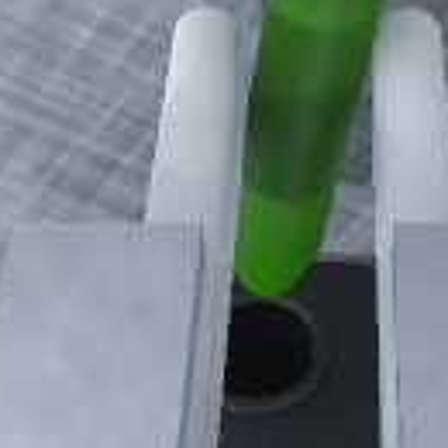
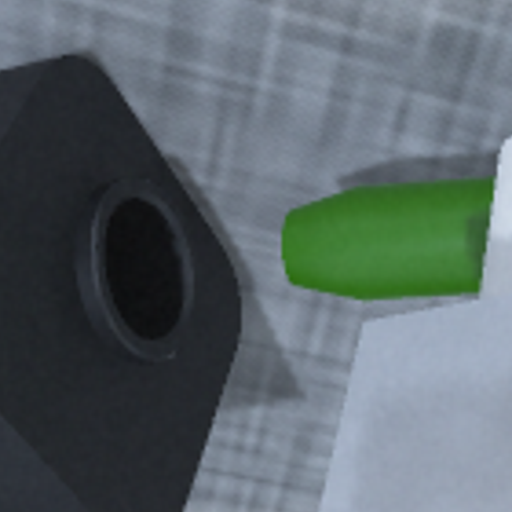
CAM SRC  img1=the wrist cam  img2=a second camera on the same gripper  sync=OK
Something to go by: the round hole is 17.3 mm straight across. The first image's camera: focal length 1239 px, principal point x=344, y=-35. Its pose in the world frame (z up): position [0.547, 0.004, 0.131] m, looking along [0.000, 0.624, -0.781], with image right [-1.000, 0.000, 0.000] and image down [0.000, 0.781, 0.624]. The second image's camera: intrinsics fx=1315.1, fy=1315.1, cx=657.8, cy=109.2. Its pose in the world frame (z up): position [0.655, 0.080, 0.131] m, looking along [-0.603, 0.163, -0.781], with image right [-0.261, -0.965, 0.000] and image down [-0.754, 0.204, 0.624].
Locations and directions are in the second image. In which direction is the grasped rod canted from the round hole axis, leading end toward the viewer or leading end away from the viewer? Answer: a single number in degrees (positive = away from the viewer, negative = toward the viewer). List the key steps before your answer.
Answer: If it were straight, the grasped rod would be seen about 64° from end-on
It's seen about 71° from end-on
Its rear end leans 71 - 64 = 7° away from the viewer, so its leading end points toward the viewer
Answer: -7

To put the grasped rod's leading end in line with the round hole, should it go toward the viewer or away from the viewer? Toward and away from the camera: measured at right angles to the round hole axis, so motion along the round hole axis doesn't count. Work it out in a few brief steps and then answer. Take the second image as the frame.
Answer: The second image: leading end at x=295, y=247, round hole at x=151, y=267
The first image: leading end at x=266, y=268, round hole at x=258, y=344
Let g be the gap along the axis, d the offset away from the second image's camera, and s the offset downward in the second image
s ≈ 1.1 mm
In the second image it looks 16.2 mm out along the axis: 0.85 g + 0.52 d = 16.2
In the first image it looks 2.0 mm across the axis (right is positive): 0.73 d + 0.68 s = 2.0
Solving: g = 18.0 mm, d = 1.7 mm
Answer: Toward

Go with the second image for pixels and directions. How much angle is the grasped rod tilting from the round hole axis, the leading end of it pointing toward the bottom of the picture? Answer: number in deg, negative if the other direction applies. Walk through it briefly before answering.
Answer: Leading end at x=295, y=247
20 mm back along its center line: x=459, y=236
If it were straight, that would be at x=451, y=215
The difference has a component of 22.4 px toward the bottom of the picture
At about 8.45 px/mm, that's 22.4 / 8.45 = 2.7 mm
Its rear end leans asin(2.7 / 20) = 8° that way, so its leading end points toward the top of the picture
Answer: -8
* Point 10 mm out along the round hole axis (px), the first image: x=255, y=305
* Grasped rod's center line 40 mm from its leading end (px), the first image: x=309, y=71
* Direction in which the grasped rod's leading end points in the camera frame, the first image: [-0.17, 0.77, 0.61]
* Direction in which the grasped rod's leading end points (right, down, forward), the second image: [-1.00, 0.07, 0.06]
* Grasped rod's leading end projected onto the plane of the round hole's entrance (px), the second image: x=160, y=274
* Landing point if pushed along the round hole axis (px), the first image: x=271, y=341
